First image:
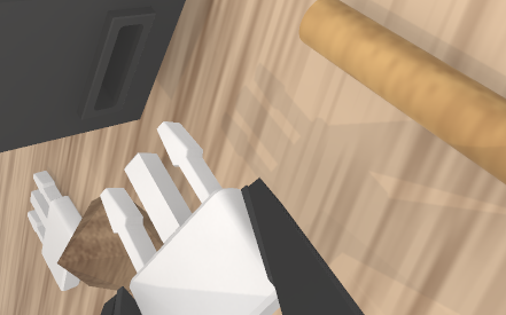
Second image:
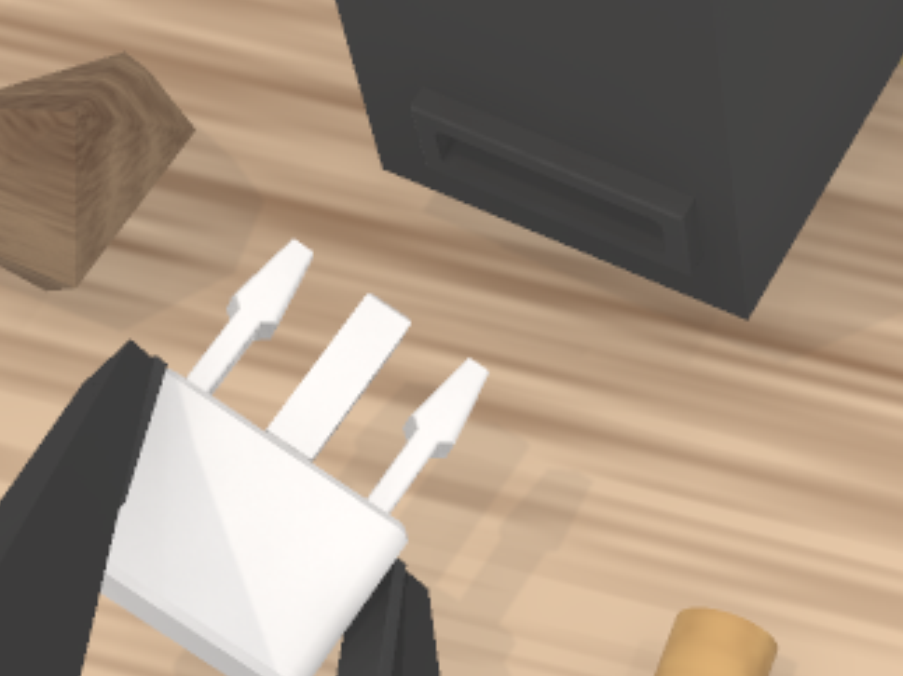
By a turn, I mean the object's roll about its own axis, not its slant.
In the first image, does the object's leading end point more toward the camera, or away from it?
away

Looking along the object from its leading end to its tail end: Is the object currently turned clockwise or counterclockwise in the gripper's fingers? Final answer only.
clockwise
